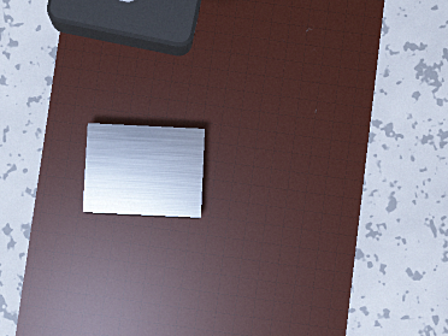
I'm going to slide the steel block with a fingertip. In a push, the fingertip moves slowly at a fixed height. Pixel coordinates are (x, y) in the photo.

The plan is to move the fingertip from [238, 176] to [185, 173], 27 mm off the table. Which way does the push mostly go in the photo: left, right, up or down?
left

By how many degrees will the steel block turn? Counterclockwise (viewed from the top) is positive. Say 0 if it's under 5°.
0
